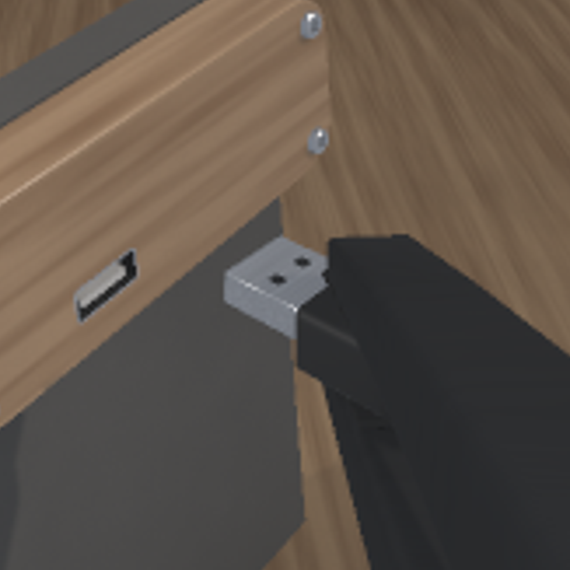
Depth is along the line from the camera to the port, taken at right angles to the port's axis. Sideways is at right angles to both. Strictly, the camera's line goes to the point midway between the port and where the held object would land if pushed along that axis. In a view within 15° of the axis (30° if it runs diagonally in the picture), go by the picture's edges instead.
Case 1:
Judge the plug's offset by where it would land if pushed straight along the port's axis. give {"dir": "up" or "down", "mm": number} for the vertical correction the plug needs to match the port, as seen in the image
{"dir": "down", "mm": 11.6}
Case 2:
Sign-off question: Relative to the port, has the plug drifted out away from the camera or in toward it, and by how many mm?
In toward the camera, 7.9 mm
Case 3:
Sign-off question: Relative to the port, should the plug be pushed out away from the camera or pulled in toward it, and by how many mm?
Out away from the camera, 7.9 mm
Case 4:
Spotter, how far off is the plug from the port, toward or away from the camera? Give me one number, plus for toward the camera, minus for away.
+7.9 mm
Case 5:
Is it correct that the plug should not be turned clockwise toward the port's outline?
Yes
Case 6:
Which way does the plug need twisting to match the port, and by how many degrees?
Counterclockwise, 8.4°
